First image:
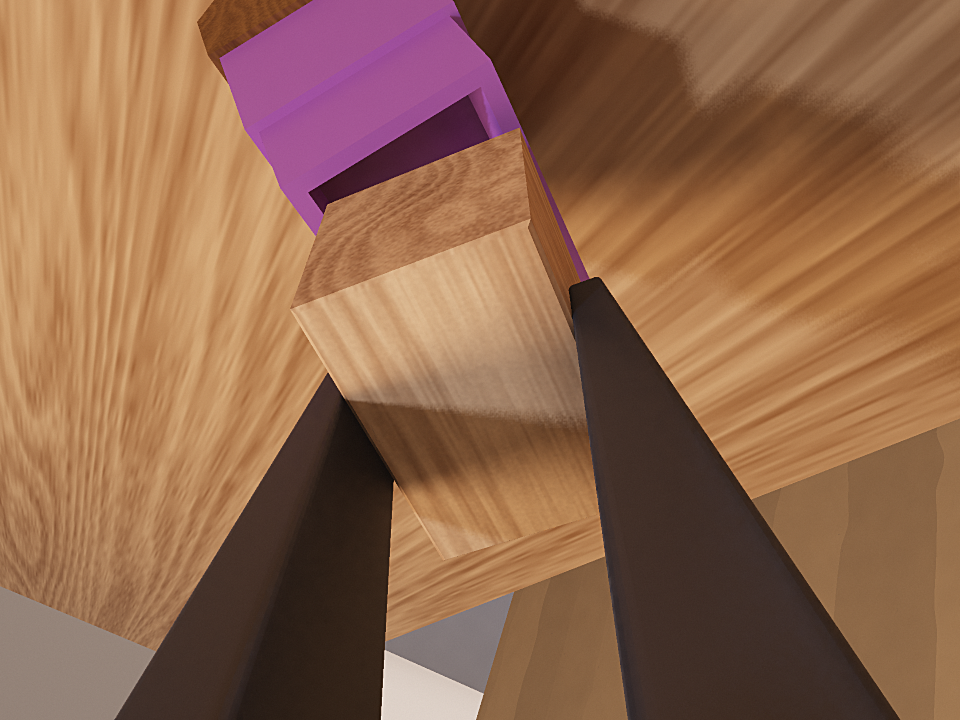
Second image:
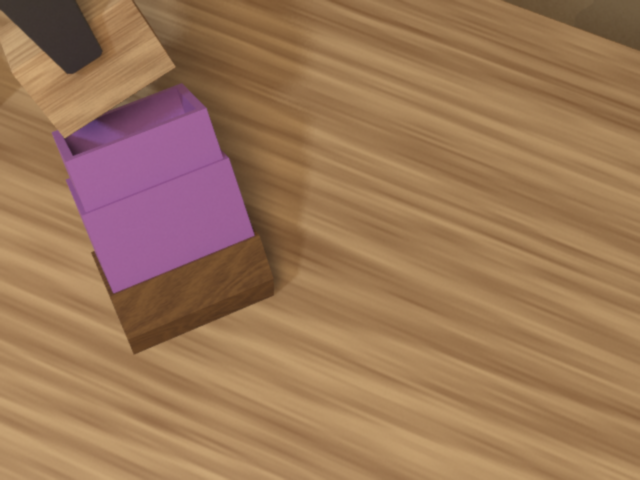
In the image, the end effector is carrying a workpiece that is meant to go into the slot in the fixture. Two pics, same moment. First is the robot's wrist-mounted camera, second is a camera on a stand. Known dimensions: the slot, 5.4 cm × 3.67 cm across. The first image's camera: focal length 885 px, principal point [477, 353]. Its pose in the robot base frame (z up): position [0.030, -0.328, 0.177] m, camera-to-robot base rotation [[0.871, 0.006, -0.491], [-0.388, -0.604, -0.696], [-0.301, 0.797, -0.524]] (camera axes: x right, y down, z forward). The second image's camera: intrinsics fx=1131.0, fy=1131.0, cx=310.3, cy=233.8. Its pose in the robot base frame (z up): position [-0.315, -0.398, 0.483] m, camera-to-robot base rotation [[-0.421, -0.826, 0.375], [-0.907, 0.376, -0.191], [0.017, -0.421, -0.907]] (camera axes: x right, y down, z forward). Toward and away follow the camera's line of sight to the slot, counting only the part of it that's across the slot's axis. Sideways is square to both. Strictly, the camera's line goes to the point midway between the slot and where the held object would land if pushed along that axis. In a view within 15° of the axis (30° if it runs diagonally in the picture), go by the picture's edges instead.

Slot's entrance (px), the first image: [454, 242]
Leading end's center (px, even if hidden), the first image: [480, 291]
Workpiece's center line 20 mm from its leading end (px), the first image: [480, 349]
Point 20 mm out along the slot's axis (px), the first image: [489, 298]
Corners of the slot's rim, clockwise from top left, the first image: [307, 192], [480, 86], [574, 284], [433, 368]
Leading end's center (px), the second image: [110, 82]
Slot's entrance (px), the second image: [126, 120]
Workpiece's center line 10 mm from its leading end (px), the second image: [97, 65]
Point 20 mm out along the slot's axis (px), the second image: [110, 77]
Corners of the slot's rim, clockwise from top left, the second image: [60, 131], [176, 87], [196, 109], [72, 156]
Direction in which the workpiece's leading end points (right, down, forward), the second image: [0.39, 0.61, 0.68]
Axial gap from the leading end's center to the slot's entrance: 18.2 mm
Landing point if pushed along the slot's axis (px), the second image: [124, 121]
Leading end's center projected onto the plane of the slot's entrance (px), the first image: [449, 241]

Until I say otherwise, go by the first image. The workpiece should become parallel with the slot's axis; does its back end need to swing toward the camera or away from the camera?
Away

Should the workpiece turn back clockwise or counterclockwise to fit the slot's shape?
counterclockwise

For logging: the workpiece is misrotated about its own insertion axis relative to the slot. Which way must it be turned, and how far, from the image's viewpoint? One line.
counterclockwise 3 degrees

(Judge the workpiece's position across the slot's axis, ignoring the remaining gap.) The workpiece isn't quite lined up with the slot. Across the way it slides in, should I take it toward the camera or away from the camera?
away

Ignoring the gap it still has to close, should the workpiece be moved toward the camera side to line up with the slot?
No

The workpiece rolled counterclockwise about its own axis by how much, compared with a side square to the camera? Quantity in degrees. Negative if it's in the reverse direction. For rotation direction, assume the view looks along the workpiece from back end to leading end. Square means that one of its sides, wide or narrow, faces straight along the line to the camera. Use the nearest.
22

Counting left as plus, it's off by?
0.7 mm

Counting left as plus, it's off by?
0.7 mm

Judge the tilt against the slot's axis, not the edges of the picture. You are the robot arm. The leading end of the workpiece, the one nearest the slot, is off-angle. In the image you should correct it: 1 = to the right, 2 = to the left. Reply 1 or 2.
2

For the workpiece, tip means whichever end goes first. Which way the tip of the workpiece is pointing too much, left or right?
It points too much to the right.
